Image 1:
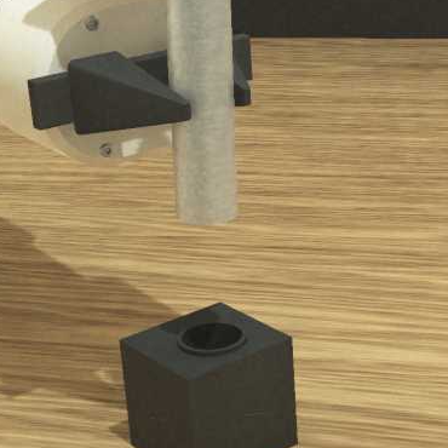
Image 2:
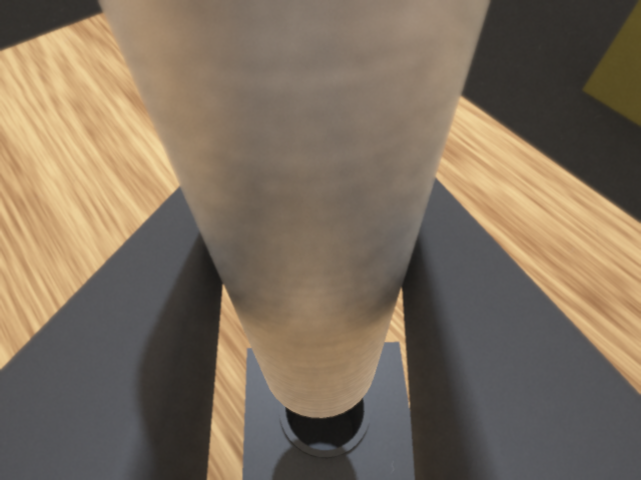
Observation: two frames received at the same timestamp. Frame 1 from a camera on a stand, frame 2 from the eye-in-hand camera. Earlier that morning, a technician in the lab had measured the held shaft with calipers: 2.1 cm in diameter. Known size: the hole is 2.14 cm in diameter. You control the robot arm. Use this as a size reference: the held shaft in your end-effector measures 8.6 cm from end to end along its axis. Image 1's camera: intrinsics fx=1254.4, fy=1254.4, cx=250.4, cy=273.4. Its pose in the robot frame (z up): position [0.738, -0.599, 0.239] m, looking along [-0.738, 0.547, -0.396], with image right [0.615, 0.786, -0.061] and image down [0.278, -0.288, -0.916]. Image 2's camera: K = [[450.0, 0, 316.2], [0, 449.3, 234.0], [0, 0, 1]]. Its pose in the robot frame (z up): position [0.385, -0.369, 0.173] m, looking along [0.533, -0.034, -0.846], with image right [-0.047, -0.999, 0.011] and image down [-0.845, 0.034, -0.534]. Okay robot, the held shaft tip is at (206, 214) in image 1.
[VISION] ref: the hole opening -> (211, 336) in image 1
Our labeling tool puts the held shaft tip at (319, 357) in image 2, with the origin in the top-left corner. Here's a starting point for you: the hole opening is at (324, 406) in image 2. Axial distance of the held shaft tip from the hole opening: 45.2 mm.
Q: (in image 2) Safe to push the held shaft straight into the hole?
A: No. Shift the held shaft 2 mm to the right. Then guide it straight in.
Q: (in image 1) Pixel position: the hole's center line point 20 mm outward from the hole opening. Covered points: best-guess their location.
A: (207, 284)
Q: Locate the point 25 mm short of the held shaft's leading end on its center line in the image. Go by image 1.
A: (203, 143)
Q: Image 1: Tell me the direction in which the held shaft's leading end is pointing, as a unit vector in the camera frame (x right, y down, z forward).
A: [0.03, 0.92, 0.39]
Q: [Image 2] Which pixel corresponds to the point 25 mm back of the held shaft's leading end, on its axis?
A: (316, 302)
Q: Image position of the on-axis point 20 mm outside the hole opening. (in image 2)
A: (327, 388)
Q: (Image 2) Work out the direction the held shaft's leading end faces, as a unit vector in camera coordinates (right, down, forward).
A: [0.02, 0.54, 0.84]
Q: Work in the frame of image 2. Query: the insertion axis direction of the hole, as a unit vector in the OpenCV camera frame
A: [-0.01, 0.53, 0.85]
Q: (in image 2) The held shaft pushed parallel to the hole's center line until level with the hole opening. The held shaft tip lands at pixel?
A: (316, 408)
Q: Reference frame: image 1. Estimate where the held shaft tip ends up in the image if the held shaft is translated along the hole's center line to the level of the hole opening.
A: (216, 333)
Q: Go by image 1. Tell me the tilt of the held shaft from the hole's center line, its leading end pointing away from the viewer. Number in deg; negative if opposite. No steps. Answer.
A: -0.6
